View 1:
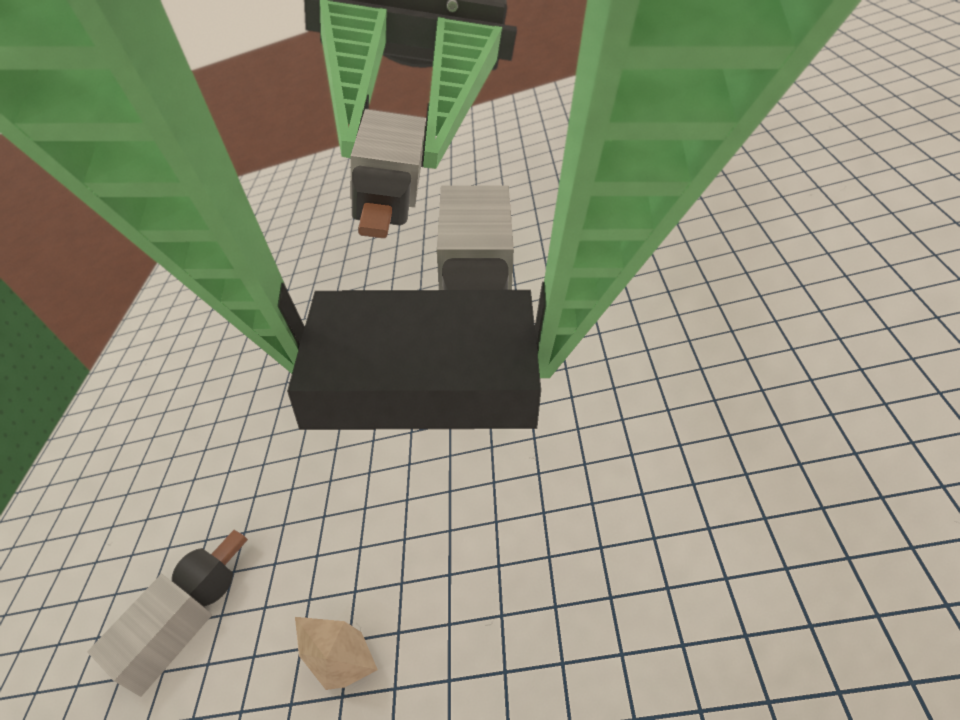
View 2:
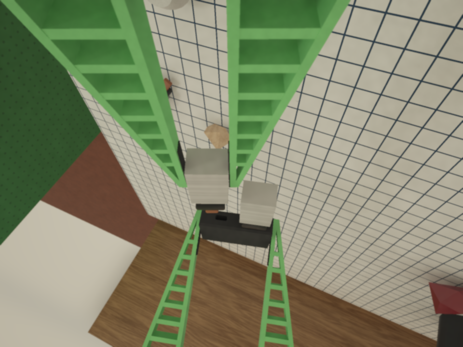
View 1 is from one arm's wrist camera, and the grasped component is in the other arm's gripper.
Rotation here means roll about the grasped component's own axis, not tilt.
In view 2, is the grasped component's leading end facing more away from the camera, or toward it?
Away
